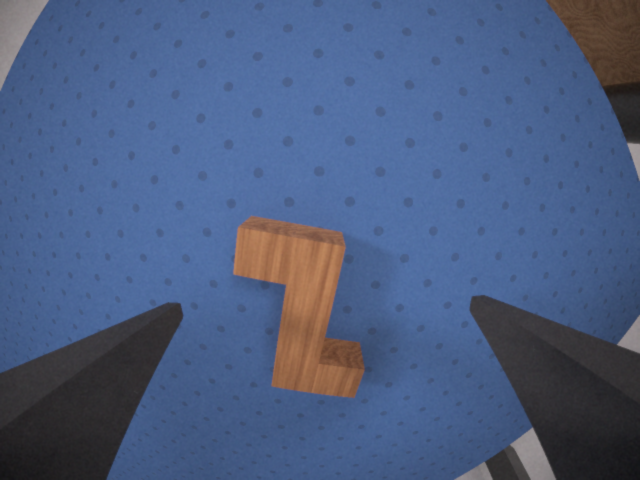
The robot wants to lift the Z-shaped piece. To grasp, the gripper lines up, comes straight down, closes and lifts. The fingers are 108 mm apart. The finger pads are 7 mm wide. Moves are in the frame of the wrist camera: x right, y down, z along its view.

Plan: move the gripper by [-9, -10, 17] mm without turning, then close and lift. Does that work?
No.
